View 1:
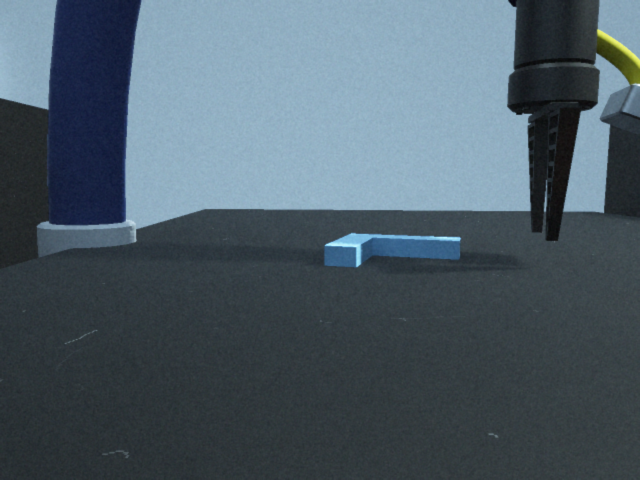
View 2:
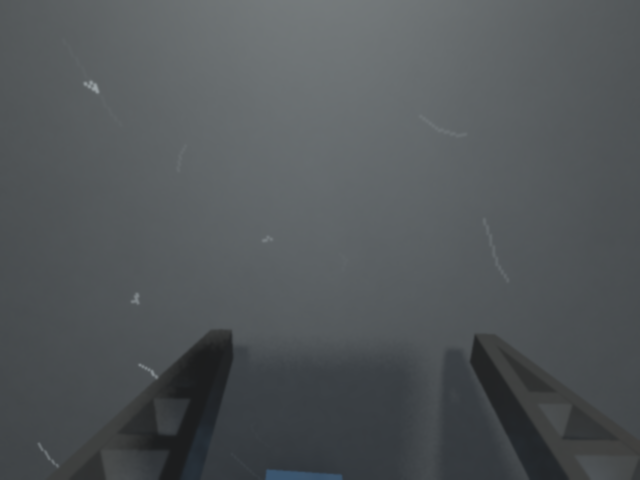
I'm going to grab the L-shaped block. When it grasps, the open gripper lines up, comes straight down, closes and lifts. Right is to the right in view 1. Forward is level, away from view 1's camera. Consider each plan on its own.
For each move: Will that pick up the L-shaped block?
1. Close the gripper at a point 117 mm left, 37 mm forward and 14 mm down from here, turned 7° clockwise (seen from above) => Yes
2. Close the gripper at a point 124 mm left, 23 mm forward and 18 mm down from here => No
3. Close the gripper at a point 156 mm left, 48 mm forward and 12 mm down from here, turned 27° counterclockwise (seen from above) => No
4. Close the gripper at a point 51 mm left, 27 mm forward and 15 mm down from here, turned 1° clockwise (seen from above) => No
